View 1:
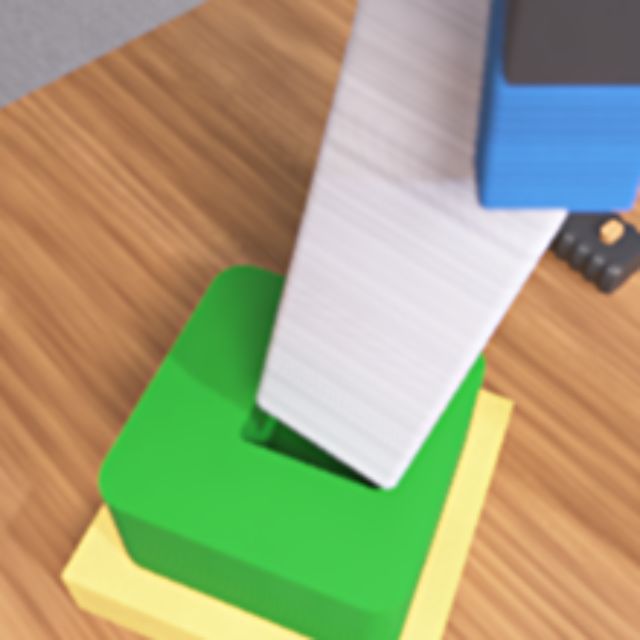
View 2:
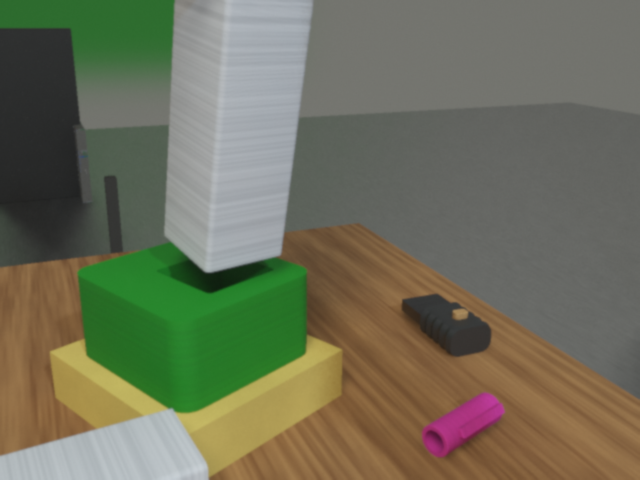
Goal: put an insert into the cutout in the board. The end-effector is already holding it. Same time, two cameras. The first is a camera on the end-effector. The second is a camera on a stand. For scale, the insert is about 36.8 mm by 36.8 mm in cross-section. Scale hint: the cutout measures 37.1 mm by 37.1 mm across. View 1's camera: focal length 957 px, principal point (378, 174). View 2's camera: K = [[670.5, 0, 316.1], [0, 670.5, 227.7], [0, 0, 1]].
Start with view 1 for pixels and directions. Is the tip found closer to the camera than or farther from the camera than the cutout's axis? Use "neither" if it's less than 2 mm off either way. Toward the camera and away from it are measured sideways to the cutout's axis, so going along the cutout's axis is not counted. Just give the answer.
closer

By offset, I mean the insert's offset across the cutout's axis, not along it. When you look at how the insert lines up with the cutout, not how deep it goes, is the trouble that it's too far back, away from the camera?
No

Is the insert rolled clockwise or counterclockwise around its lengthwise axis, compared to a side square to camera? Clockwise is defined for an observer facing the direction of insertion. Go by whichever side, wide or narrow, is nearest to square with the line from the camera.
clockwise

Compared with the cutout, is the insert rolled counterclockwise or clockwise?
clockwise

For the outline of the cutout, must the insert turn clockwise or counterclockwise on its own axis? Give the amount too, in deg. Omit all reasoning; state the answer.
9° counterclockwise

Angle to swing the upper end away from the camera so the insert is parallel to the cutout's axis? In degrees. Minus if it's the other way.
+4

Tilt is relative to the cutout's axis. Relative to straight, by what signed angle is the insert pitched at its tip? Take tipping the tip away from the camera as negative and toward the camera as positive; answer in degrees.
-4°

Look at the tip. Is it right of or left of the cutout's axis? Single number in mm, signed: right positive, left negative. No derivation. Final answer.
+6

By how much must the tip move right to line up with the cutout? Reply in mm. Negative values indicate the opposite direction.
-6

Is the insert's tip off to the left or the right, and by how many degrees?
The left, 9°

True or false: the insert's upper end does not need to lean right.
true
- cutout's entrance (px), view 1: (336, 399)
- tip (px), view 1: (361, 383)
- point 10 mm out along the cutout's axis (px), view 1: (337, 379)
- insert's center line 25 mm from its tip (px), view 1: (384, 333)
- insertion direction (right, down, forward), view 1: [-0.04, 0.66, 0.75]
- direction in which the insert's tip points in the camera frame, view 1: [-0.21, 0.60, 0.77]
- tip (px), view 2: (222, 244)
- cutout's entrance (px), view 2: (215, 270)
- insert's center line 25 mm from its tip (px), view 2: (227, 189)
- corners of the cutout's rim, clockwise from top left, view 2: (154, 270), (220, 249), (275, 269), (209, 294)
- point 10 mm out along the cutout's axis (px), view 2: (214, 248)
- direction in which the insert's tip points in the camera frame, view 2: [-0.14, 0.90, 0.42]
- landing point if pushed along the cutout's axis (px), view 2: (223, 274)
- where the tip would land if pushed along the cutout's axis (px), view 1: (360, 411)
